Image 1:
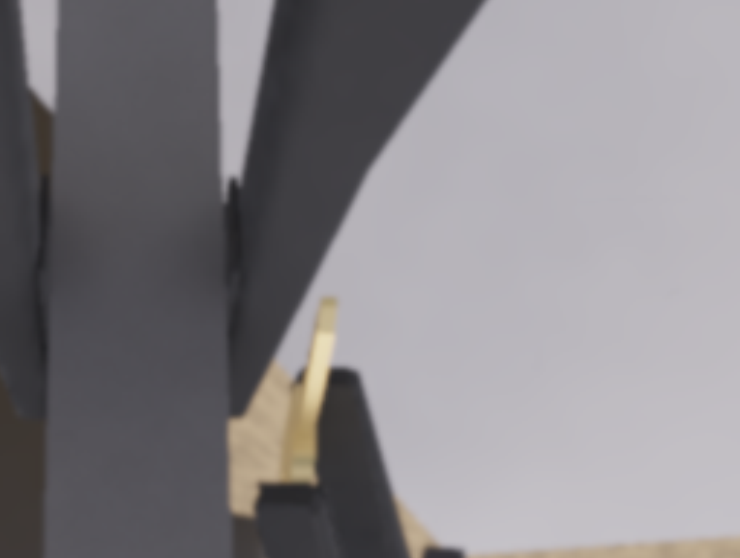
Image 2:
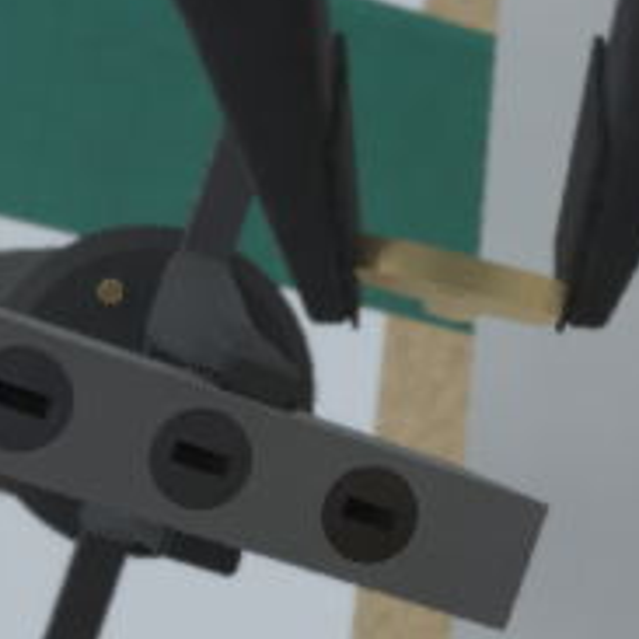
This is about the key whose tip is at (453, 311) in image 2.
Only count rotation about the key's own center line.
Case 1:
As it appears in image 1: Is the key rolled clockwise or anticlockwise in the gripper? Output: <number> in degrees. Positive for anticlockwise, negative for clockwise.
+13

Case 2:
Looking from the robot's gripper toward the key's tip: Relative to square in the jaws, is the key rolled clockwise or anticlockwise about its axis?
Clockwise

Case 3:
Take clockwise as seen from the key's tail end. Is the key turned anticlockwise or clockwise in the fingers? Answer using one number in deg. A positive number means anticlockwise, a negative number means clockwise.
-13
